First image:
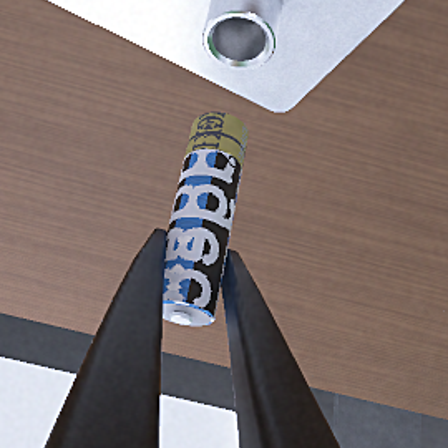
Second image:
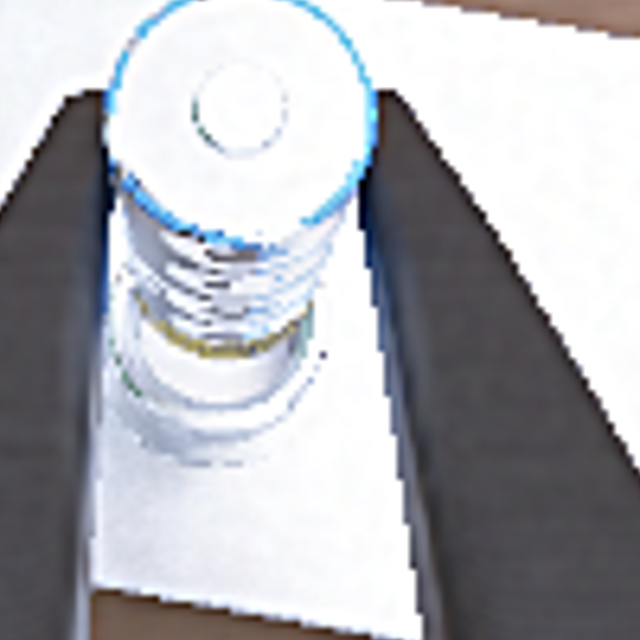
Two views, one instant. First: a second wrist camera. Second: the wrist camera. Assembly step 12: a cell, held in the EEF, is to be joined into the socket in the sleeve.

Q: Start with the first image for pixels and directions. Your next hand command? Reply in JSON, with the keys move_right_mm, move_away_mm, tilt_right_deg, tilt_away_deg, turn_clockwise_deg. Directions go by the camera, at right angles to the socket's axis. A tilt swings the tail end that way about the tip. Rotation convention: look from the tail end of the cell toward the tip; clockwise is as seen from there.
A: {"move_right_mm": 0.0, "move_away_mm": 0.0, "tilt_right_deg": 0, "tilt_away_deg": 0, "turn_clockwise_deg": 0}
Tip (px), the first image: (220, 130)
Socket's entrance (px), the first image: (238, 43)
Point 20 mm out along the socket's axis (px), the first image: (226, 100)
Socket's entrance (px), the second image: (218, 319)
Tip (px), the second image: (224, 267)
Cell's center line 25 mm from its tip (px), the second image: (230, 204)
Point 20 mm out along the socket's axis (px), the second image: (222, 286)
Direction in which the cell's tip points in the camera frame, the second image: [0.01, 0.17, 0.99]
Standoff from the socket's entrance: 29.7 mm
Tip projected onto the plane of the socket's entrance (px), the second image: (218, 319)
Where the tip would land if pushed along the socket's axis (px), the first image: (238, 43)
